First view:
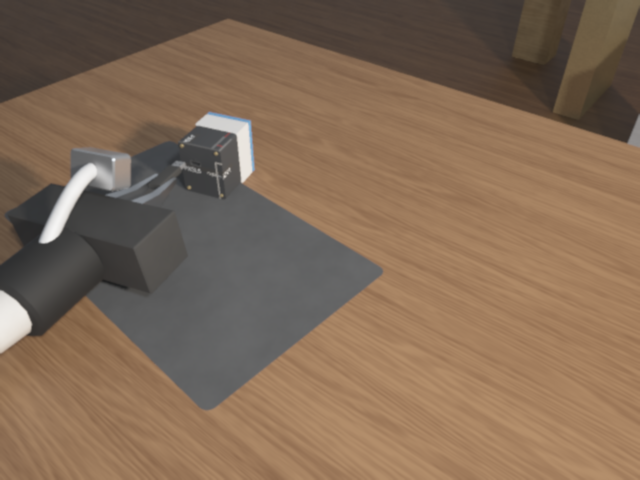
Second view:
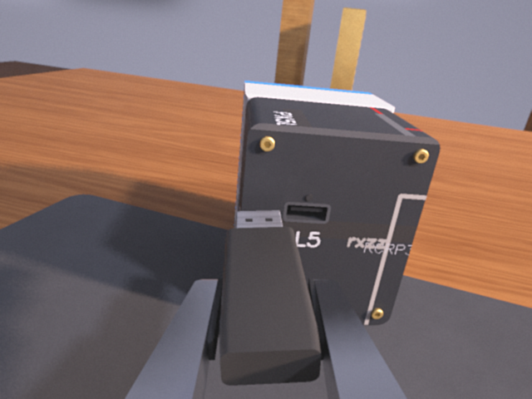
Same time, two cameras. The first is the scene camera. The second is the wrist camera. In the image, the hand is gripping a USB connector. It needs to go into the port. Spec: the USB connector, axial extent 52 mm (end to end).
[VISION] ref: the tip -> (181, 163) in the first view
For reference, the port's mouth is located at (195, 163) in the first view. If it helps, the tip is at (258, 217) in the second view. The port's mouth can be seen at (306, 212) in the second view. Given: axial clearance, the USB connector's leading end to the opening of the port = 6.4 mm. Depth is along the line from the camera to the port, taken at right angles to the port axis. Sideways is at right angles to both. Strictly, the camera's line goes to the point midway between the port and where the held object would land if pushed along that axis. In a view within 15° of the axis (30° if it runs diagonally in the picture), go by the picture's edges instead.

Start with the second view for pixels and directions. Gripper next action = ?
Twist the USB connector 6 degrees clockwise, as seen from its rear end. Shift the USB connector 14 mm right and 5 mm farther from the camera. Then slide it straight in.

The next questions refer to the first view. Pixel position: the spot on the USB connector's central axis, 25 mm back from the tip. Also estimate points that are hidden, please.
(168, 174)

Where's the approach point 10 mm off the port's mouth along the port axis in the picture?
(190, 168)

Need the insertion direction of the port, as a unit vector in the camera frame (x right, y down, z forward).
[0.37, -0.60, 0.71]

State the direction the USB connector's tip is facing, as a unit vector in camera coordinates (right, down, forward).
[0.37, -0.60, 0.71]

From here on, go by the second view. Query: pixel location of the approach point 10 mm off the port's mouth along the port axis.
(312, 229)

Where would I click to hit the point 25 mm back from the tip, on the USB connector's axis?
(262, 269)

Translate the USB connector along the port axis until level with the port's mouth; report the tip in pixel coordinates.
(257, 207)

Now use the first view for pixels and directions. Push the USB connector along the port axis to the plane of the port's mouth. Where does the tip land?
(184, 160)
